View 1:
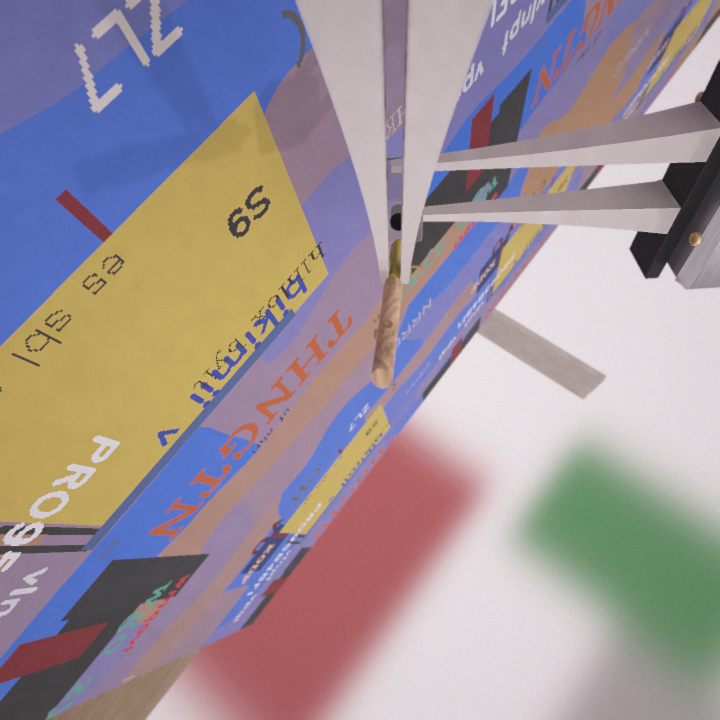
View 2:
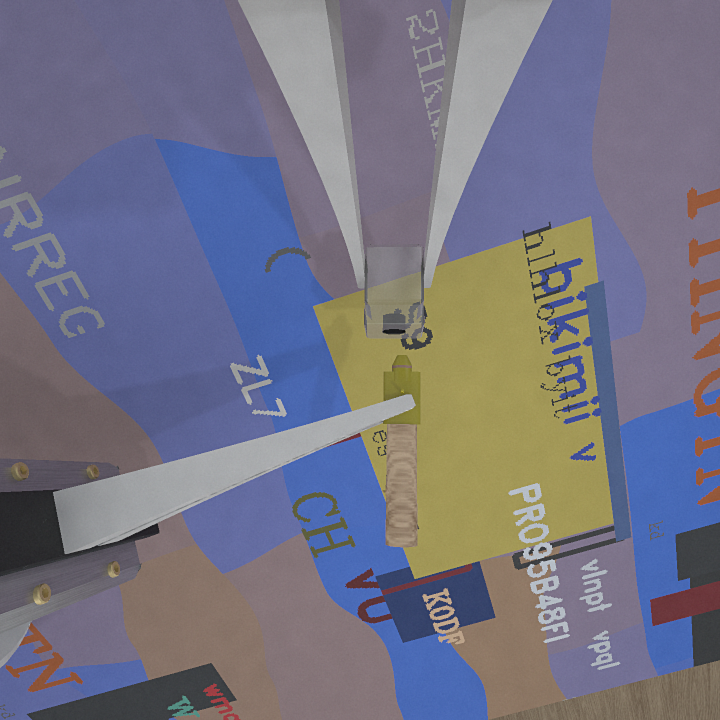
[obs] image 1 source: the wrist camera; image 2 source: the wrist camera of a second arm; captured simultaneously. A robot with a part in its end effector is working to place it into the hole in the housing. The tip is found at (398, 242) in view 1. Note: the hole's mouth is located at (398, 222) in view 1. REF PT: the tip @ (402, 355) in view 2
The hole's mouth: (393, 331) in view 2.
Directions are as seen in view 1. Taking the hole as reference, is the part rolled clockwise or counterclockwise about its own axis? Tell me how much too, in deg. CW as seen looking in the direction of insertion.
0°
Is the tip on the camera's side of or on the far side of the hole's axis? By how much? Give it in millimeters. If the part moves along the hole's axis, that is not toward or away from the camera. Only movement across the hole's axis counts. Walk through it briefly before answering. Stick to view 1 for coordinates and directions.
View 1: tip at (398, 242), hole at (398, 222)
View 2: tip at (402, 355), hole at (393, 331)
Let g be the gap along the axis, d the offset away from view 1's camera, and s the offset to the right in view 1
s ≈ -0.1 mm
In view 1 it looks 6.6 mm out along the axis: 0.61 g + 0.79 d = 6.6
In view 2 it looks 7.3 mm out along the axis: 0.96 g - 0.28 s = 7.3
Solving: g = 7.6 mm, d = 2.5 mm
=> far side, 2.5 mm
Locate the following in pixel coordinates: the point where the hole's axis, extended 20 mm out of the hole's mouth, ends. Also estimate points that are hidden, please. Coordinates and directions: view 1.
(399, 262)
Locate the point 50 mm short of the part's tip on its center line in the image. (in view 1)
(384, 361)
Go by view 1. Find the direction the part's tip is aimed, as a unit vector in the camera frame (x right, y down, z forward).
[0.13, -0.80, 0.59]
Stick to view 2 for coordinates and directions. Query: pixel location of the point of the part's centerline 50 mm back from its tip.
(401, 524)
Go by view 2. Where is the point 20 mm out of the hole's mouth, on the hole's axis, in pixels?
(393, 395)
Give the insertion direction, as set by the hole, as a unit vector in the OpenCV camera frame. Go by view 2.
[0.02, -0.97, 0.22]
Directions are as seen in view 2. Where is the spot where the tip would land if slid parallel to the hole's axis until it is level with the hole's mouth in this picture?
(402, 331)
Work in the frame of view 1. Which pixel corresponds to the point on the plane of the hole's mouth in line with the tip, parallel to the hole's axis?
(398, 228)
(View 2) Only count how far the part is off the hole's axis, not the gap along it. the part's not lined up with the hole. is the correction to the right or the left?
to the left
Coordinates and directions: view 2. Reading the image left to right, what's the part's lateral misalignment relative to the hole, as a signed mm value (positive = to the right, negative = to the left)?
+2.5 mm
